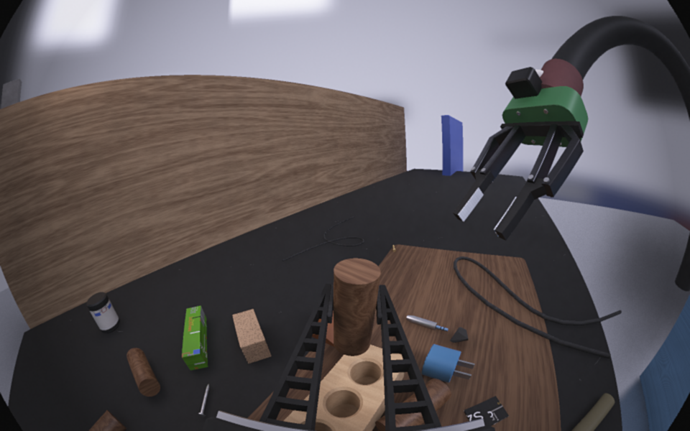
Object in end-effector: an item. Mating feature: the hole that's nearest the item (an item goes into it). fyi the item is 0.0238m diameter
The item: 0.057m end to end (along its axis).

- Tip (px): [351, 341]
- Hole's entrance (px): [365, 371]
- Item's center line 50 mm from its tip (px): [356, 281]
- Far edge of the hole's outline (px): [364, 359]
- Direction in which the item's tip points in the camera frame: [-0.03, 0.93, 0.36]
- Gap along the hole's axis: 46 mm
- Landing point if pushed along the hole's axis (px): [355, 379]
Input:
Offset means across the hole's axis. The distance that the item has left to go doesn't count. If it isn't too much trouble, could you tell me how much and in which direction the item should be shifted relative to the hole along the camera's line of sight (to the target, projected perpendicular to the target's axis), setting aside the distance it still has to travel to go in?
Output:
8 mm away from the camera
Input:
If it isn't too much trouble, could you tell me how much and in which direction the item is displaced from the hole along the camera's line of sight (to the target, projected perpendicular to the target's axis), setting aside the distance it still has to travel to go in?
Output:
8 mm toward the camera
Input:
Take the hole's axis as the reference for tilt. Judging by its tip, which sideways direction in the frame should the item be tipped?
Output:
Right
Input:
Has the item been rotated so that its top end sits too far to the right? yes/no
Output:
yes
